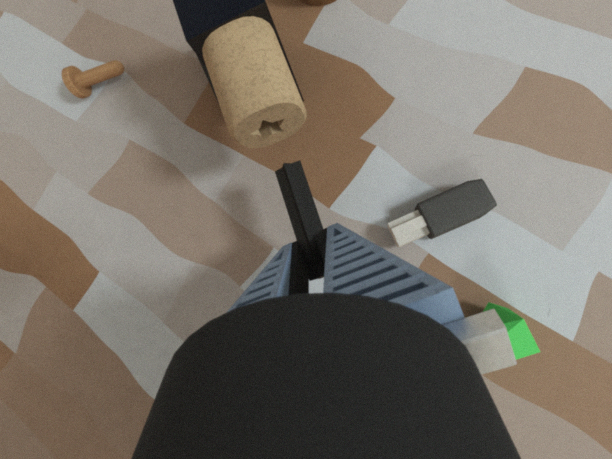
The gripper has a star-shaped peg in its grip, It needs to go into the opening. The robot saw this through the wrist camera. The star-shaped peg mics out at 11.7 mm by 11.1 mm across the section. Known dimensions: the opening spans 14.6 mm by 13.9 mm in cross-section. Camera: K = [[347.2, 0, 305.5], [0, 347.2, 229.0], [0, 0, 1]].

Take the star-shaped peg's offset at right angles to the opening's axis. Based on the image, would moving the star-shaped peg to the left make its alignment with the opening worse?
No

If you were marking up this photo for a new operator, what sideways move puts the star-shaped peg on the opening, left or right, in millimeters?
Left, 2.2 mm
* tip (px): (289, 167)
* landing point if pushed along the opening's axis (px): (280, 143)
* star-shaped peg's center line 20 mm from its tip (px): (303, 211)

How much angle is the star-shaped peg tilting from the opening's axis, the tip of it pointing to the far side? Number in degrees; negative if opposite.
0

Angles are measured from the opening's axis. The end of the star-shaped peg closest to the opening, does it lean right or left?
It leans right.

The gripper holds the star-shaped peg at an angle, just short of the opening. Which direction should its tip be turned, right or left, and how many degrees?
Left, 2 degrees
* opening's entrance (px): (268, 129)

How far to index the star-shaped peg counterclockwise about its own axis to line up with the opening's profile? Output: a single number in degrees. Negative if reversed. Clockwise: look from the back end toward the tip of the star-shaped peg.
-7

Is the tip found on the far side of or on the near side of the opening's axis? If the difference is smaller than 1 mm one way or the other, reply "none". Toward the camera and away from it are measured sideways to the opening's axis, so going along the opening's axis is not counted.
far side

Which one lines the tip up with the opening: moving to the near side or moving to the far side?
near side
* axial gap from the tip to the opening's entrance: 11.4 mm
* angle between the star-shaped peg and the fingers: 48°
